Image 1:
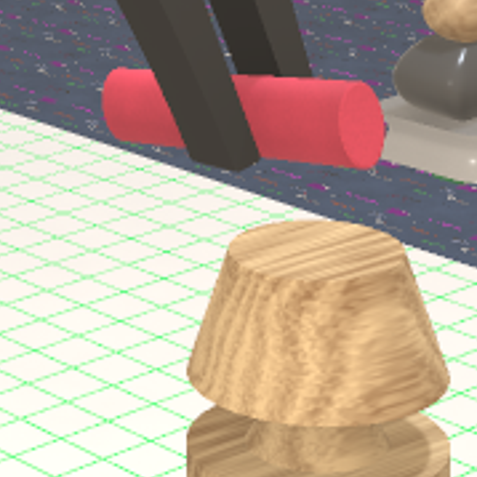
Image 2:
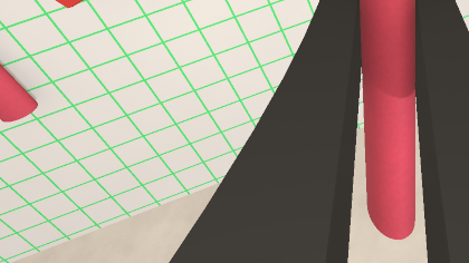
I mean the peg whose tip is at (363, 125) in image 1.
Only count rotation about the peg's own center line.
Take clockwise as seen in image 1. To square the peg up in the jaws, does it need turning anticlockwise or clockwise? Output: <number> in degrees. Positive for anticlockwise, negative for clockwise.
16.5

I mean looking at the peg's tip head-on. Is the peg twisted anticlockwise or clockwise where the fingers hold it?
clockwise

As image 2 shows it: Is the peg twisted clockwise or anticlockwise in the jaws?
anticlockwise
